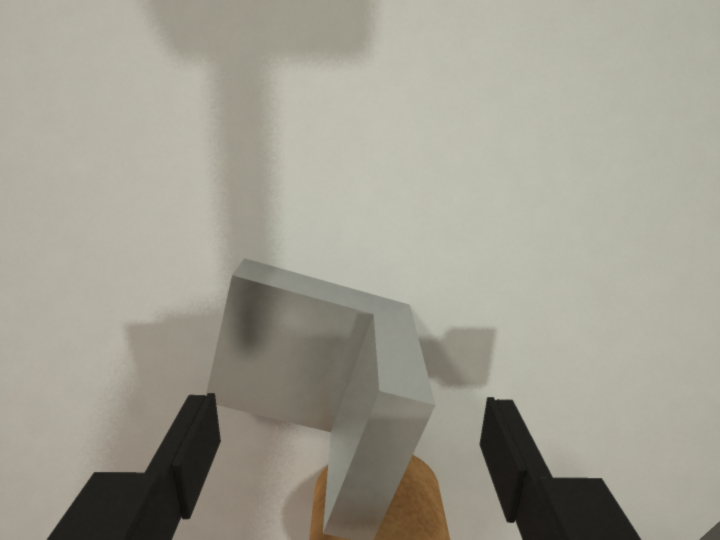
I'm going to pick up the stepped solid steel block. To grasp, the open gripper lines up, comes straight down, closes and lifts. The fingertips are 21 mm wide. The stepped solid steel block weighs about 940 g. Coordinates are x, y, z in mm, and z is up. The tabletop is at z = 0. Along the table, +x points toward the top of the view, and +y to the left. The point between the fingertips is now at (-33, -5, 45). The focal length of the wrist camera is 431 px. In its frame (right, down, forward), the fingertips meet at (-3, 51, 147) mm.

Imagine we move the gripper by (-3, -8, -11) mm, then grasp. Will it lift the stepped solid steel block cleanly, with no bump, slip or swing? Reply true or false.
true

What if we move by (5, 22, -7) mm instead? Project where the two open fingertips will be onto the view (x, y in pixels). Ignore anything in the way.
(160, 391) and (417, 395)

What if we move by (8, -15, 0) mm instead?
(259, 396) and (528, 400)

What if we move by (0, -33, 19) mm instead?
(309, 461) and (608, 465)
